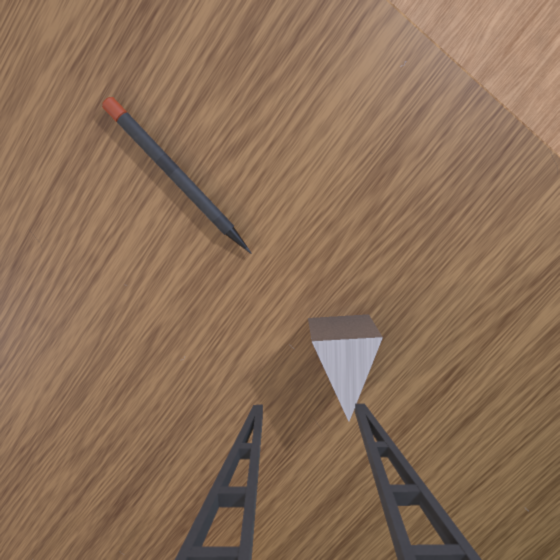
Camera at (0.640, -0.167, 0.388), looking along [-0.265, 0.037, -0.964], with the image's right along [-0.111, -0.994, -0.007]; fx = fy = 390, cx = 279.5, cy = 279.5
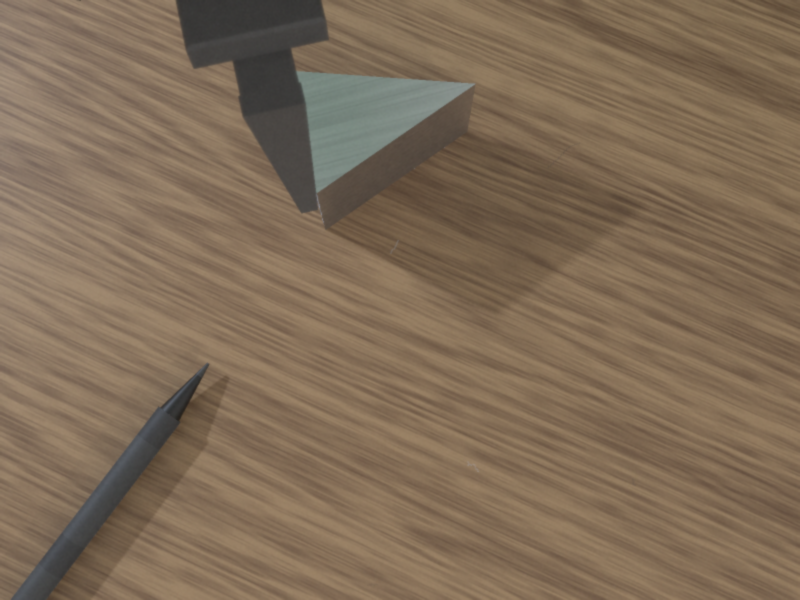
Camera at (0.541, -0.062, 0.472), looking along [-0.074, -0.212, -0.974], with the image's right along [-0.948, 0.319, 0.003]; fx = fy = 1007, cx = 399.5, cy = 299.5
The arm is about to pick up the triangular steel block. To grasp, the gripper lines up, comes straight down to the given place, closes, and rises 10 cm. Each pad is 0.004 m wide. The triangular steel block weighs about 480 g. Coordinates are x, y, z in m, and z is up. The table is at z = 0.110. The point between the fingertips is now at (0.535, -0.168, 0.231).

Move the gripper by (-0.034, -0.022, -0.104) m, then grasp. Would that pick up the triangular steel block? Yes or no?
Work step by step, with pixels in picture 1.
Open fingertips: (304, 363) and (361, 362)
Their height above the table: 0.017 m
Way in: clear.
The fingers overlap it by 0.026 m from their tips.
Width at the pads: 0.024 m
Once gripped, the pads press on it about 20° from head-on.
Weight: about 480 g
Center of mass: (343, 353), 0.010 m horizontally from the middle of where it's gripped
The pads can hold that.
Answer: Yes

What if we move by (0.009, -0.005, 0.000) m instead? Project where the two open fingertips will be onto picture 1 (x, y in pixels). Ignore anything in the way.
(271, 390) and (364, 389)

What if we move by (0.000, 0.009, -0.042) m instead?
(250, 367) and (325, 365)

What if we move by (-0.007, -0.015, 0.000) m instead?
(296, 418) and (387, 417)

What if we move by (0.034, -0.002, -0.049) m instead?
(262, 303) and (338, 302)
